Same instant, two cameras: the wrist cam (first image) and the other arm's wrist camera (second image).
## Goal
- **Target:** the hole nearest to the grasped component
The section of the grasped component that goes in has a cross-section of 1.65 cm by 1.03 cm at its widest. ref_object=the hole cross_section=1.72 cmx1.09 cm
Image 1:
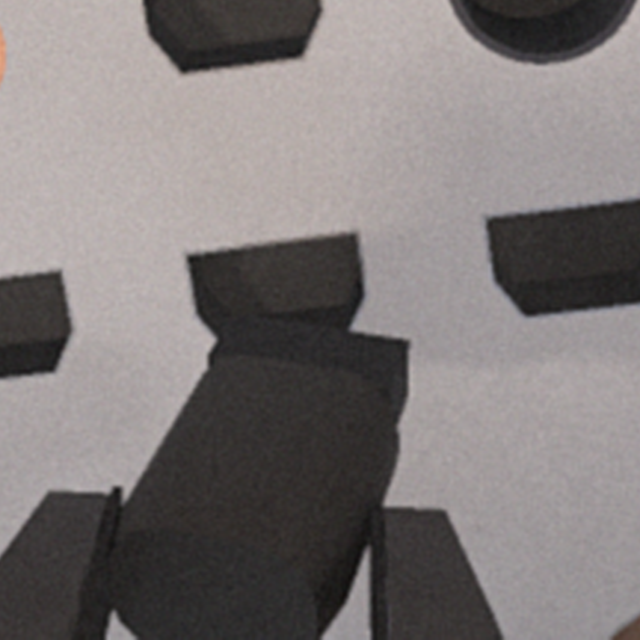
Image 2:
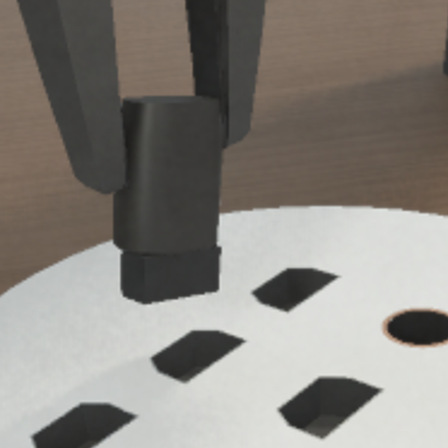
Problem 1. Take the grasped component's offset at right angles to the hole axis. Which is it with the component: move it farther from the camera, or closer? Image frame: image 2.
Move it farther from the camera, 1.5 mm.
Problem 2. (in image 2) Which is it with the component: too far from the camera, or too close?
Too close to the camera, 1.5 mm.
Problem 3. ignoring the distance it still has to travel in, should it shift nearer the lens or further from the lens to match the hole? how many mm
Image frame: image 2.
further from the lens, 1.5 mm
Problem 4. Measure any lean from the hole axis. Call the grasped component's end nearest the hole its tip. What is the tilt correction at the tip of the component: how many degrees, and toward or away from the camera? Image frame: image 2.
13° away from the camera
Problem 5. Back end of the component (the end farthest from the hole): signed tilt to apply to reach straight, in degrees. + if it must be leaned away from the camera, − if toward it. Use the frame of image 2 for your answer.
-13°
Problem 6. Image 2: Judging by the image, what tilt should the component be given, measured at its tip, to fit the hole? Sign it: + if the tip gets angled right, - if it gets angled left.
8°
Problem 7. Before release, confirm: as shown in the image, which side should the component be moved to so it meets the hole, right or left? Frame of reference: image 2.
Right
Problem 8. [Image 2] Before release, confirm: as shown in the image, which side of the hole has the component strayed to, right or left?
Left
